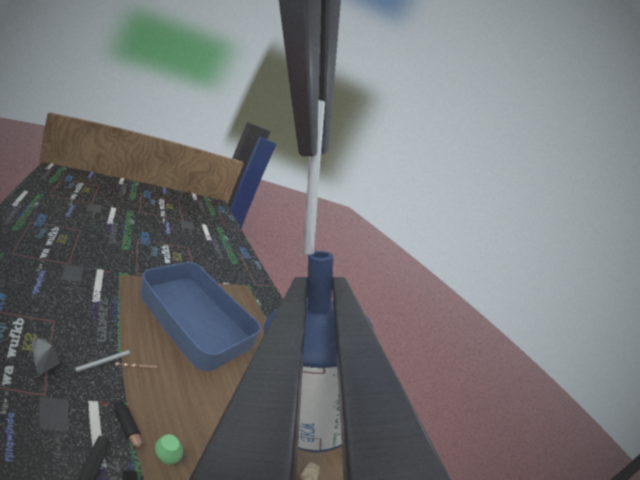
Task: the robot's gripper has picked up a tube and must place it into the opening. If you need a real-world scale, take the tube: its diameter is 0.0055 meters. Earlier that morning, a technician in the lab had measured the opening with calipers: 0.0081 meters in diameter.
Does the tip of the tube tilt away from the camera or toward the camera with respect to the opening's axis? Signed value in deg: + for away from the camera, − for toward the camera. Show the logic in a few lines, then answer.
If it were straight, the tube would be seen about 70° from end-on
It's seen about 75° from end-on
Its back end leans 75 - 70 = 5° away from the camera, so its tip points toward the camera
Answer: -5
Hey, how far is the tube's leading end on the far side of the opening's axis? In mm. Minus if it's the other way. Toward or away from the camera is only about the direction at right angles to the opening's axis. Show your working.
Tip at (308, 252), opening at (320, 255)
Gap along the axis ≈ 0.8 mm
Pushed straight in, it lands at (308, 254)
Its miss has a component of 0.5 px away from the camera
Scale that way ≈ 0.69 px/mm
Offset = 0.5 / 0.69 = 0.7 mm
Answer: 0.7
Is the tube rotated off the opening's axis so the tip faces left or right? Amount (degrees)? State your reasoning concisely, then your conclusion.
Tip at (308, 252)
50 mm back along its center line: (315, 151)
If it were straight, that would be at (310, 150)
The difference has a component of 5.0 px right
At about 2.12 px/mm, that's 5.0 / 2.12 = 2.4 mm
Its back end leans asin(2.4 / 50) = 3° that way, so its tip points left
Answer: left, 3°
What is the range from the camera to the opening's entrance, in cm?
14.0 cm
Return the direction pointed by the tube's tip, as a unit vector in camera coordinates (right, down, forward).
[-0.07, 0.98, 0.21]
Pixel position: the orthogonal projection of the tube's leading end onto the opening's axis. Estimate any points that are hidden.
(320, 253)
